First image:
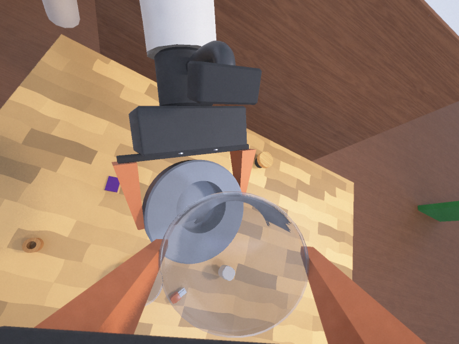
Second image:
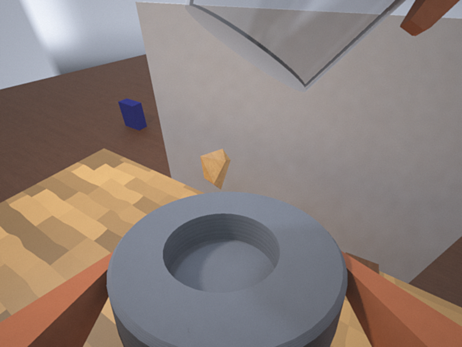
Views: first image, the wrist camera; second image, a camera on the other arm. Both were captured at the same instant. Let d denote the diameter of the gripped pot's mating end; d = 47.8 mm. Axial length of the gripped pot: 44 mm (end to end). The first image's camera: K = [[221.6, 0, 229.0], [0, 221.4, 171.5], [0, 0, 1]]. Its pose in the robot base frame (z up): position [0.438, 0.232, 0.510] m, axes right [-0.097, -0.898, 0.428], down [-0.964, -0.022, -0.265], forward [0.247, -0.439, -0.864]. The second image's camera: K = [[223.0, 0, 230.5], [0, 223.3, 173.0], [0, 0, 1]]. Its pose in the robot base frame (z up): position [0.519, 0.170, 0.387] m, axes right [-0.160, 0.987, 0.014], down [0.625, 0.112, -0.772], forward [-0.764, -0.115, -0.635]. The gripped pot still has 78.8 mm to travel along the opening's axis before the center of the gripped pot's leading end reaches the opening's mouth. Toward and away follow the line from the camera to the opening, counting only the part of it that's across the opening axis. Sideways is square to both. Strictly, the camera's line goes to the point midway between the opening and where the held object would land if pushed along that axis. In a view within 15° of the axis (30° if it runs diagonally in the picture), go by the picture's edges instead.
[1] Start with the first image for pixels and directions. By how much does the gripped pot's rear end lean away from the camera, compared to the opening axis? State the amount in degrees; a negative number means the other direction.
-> -27

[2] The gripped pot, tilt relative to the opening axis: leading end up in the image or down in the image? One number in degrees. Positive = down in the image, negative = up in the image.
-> -17

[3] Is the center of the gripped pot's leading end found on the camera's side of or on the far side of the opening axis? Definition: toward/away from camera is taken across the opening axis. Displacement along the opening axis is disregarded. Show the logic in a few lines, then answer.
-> The first image: leading end at (234, 233), opening at (202, 207)
The second image: leading end at (247, 53), opening at (222, 243)
Let g be the gap along the axis, d the offset away from the first image's camera, and s the offset downward in the first image
s ≈ 7.1 mm
In the first image it looks 27.1 mm out along the axis: 0.42 g + 0.9 d - 0.03 s = 27.1
In the second image it looks 62.3 mm out along the axis: 0.78 g + 0.4 d + 0.48 s = 62.3
Solving: g = 78.8 mm, d = -6.4 mm
So: camera's side

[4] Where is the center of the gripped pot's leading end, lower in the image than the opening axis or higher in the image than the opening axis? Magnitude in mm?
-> 7.1 mm lower
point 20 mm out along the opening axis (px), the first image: (210, 211)
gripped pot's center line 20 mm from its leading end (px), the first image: (233, 245)
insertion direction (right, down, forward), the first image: [-0.49, -0.05, 0.87]
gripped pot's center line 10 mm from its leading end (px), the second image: (264, 24)
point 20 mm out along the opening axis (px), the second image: (221, 205)
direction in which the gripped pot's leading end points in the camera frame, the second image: [-0.52, 0.78, 0.34]
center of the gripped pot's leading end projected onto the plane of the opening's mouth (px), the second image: (242, 241)
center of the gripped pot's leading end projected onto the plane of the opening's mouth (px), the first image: (193, 210)

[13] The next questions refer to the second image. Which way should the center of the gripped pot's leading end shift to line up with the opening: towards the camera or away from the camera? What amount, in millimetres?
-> 1.7 mm towards

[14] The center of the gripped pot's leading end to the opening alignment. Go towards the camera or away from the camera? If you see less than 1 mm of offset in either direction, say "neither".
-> towards
